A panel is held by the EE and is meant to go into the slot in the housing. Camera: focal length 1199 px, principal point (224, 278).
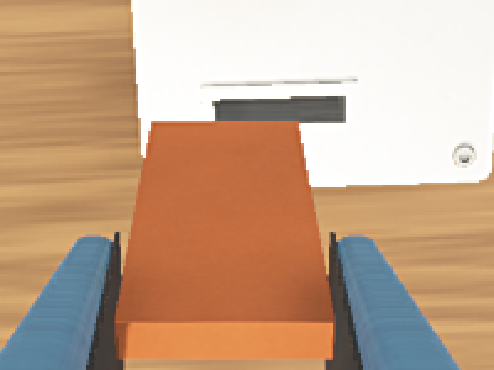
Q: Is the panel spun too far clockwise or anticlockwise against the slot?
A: clockwise
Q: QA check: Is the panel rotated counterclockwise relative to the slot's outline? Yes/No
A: No
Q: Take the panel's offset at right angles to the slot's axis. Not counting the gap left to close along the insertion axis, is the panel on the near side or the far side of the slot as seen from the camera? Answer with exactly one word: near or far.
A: near
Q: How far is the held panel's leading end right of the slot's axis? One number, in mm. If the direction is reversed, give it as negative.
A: -9.9
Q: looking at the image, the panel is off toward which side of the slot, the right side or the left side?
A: the left side
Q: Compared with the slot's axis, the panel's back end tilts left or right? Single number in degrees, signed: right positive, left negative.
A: 0
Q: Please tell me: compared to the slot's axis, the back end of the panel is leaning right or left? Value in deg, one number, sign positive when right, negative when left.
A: 0
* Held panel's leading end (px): (224, 134)
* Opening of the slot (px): (279, 111)
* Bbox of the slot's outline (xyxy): [212, 94, 345, 127]
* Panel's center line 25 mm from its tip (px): (224, 189)
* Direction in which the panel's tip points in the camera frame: [0.00, -0.43, 0.90]
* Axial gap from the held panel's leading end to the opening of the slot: 30.4 mm
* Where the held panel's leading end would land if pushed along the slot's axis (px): (224, 82)
